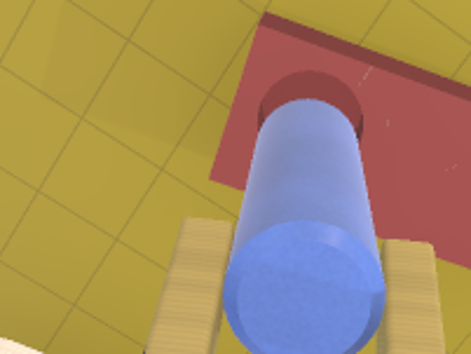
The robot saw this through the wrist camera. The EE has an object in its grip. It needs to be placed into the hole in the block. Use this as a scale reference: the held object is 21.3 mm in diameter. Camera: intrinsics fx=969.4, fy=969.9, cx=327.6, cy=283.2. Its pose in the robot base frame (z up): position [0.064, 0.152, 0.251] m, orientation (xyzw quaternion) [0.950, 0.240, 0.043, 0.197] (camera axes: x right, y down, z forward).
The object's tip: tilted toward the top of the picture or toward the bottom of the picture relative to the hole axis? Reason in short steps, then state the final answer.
Tip at (307,147)
50 mm back along its center line: (305,220)
If it were straight, that would be at (297,229)
The difference has a component of 8.5 px toward the top of the picture
At about 5.79 px/mm, that's 8.5 / 5.79 = 1.5 mm
Its back end leans asin(1.5 / 50) = 2° that way, so its tip points toward the bottom of the picture
Answer: down

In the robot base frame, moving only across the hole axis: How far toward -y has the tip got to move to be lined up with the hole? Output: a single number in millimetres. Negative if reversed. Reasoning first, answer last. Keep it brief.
Move to the right ≈ -0.3 mm, along [0.88, 0.47, 0.00]
Move toward the bottom of the picture ≈ 2.3 mm, along [0.47, -0.88, 0.00]
y: -0.3 × 0.47 + 2.3 × -0.88 = -2.2 mm
Answer: +2.2

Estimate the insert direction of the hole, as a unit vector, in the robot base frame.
[0.00, 0.00, -1.00]

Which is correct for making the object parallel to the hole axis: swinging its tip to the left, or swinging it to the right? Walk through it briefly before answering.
Tip at (307,147)
50 mm back along its center line: (305,220)
If it were straight, that would be at (297,229)
The difference has a component of 8.6 px to the right
At about 6.13 px/mm, that's 8.6 / 6.13 = 1.4 mm
Its back end leans asin(1.4 / 50) = 2° that way, so its tip points to the left
Answer: right

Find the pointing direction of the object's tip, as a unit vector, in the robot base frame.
[-0.01, -0.04, -1.00]

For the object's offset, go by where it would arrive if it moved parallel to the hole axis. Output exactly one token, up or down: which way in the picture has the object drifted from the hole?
up

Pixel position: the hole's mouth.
(310,124)

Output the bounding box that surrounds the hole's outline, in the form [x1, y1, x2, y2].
[257, 70, 363, 175]

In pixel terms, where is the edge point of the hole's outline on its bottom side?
(310,175)

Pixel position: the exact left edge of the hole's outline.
(257,123)

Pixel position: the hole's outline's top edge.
(309,70)

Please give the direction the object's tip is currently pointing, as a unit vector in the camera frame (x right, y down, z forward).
[-0.02, -0.37, 0.93]

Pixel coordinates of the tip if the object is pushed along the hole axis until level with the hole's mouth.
(311,114)
